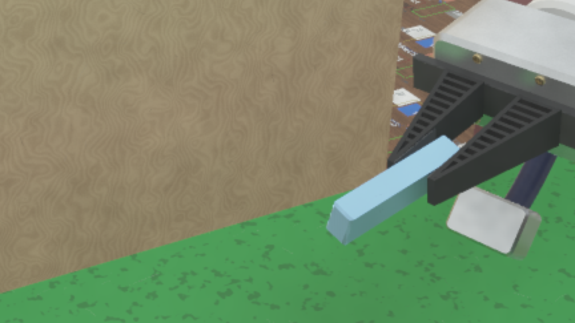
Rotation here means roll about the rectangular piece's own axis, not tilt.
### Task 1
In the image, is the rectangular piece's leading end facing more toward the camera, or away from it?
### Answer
toward

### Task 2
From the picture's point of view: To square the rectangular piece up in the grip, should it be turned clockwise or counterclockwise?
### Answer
counterclockwise

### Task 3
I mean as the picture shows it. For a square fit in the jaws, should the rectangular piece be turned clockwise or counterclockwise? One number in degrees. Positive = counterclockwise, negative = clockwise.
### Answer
18
